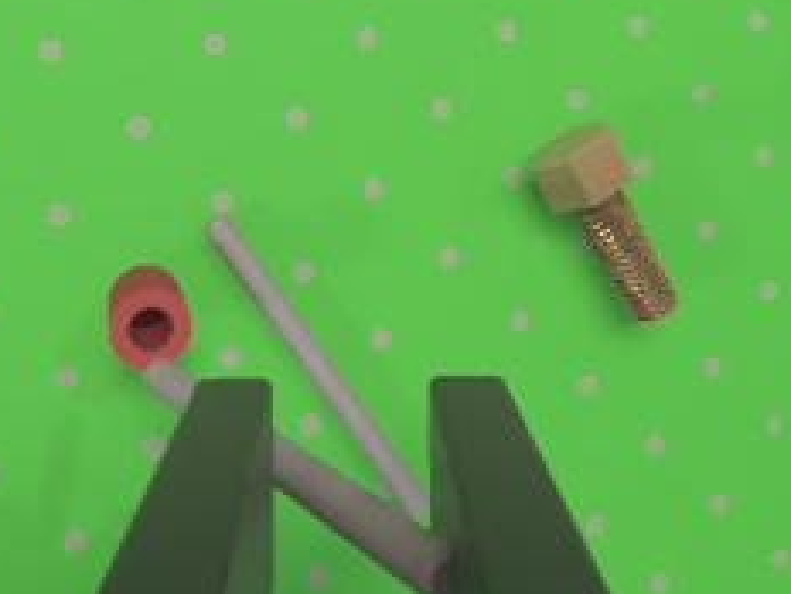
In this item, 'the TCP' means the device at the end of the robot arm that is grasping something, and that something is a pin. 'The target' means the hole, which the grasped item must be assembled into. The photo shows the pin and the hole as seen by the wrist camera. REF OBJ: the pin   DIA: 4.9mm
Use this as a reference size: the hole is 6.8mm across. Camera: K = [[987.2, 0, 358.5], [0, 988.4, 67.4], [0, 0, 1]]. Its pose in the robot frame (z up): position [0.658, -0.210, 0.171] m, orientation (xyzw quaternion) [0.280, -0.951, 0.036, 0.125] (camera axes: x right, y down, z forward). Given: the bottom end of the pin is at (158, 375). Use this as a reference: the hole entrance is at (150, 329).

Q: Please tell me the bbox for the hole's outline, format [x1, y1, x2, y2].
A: [127, 307, 173, 351]

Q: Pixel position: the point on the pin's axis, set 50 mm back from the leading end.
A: (350, 510)

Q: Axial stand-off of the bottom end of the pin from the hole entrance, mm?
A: Can't tell exactly when looking along the axis: about 3 to 20 mm. A look from the side would help.

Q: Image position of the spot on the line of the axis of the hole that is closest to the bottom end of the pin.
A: (155, 350)

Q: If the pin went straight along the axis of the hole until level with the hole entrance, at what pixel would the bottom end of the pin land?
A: (153, 352)

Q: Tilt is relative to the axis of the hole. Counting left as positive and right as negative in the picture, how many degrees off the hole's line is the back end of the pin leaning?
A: -18°

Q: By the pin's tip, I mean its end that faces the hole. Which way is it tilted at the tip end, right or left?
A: left

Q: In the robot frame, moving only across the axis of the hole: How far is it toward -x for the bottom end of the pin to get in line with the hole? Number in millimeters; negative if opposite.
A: -2

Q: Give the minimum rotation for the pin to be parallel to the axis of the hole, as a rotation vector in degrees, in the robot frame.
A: [-10, 16, 0]

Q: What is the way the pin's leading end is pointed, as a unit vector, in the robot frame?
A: [0.27, 0.17, -0.95]

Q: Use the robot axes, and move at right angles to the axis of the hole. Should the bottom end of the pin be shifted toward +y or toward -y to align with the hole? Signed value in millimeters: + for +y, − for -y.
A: -3

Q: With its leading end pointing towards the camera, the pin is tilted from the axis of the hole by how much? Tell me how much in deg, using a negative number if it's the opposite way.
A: 4

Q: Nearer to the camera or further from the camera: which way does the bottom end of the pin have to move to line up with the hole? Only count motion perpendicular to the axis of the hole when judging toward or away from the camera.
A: nearer

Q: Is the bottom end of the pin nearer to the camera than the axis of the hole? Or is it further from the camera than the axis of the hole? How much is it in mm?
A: further, 4 mm

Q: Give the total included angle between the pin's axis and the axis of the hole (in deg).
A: 18°
